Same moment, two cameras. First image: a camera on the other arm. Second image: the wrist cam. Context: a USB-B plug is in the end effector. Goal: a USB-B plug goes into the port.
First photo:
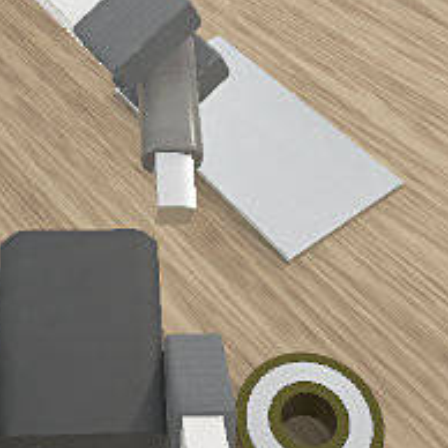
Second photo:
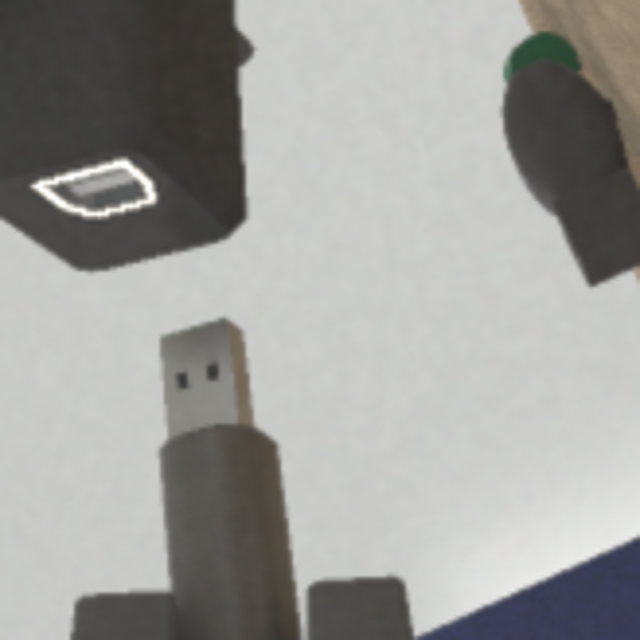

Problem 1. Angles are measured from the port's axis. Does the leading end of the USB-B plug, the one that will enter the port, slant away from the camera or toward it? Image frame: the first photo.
toward

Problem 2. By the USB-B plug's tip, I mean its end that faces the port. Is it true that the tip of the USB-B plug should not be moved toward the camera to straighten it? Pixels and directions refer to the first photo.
Yes

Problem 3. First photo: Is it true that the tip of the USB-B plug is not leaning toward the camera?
No

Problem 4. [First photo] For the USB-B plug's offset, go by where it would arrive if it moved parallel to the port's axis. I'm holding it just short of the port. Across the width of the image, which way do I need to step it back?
To the left.

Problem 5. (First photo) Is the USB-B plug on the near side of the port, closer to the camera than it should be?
No

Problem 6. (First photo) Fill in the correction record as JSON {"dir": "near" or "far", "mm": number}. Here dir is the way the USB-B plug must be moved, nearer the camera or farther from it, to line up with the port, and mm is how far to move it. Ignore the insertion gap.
{"dir": "near", "mm": 0.9}
